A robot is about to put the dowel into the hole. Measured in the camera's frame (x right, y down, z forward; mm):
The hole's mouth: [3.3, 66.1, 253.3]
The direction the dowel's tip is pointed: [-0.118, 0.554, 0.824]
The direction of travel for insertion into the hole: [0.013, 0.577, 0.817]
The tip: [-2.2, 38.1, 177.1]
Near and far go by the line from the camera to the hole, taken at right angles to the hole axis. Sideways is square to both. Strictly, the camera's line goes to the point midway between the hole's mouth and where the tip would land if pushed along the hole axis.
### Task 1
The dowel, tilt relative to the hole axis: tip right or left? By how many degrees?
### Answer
7° left
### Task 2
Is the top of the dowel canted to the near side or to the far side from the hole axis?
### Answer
near side
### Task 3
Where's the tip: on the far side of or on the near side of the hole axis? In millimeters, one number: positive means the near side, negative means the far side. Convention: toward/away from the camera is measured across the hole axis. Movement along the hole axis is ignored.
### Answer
+20.9
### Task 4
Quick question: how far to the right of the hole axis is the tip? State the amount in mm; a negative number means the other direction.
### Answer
-5.1
